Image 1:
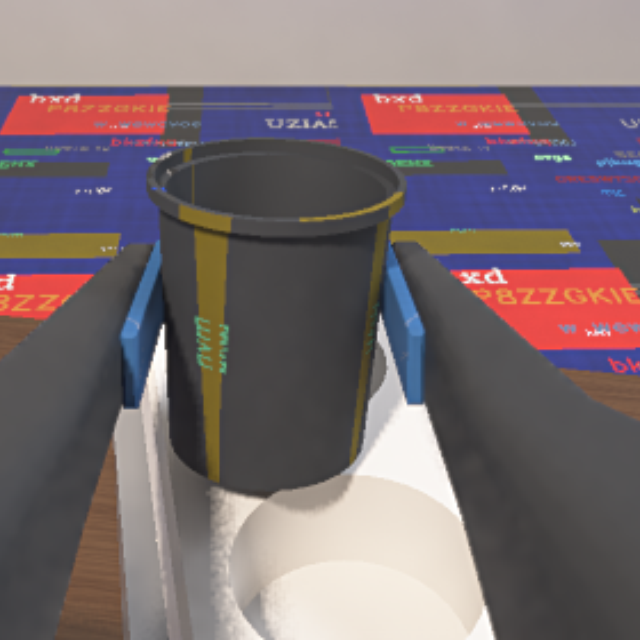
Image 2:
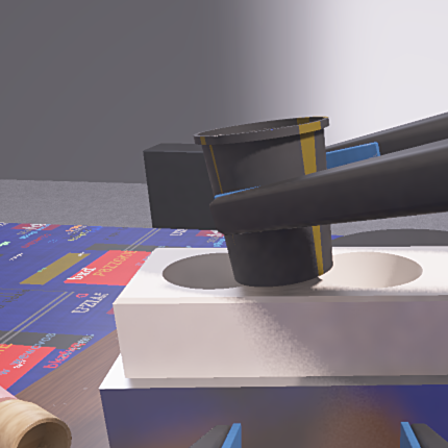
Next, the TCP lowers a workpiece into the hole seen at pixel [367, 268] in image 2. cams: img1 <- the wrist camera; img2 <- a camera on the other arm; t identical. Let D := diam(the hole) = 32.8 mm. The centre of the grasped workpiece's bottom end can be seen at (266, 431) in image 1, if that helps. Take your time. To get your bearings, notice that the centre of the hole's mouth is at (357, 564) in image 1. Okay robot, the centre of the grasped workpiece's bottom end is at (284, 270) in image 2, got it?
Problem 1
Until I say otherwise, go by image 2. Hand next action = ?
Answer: Swing the workpiece's upper end 7 degrees to the right and 3 degrees toward the viewer, pivoting on its bottom. Shift the workpiece 24.5 mm to the right and 7.5 mm away from the viewer. Then slide it straight in.
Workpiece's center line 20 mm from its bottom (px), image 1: (271, 306)
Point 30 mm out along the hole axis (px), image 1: (368, 367)
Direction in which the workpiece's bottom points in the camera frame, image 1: [-0.04, 0.97, 0.24]
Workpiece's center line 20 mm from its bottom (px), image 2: (273, 200)
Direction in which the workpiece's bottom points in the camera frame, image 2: [0.12, 0.92, 0.38]
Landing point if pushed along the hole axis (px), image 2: (284, 277)
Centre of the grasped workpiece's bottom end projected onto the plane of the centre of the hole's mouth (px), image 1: (266, 443)

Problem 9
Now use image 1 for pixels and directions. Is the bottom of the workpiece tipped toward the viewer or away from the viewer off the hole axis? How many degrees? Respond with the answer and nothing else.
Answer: 7 degrees toward

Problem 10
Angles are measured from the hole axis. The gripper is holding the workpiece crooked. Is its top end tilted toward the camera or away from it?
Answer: away
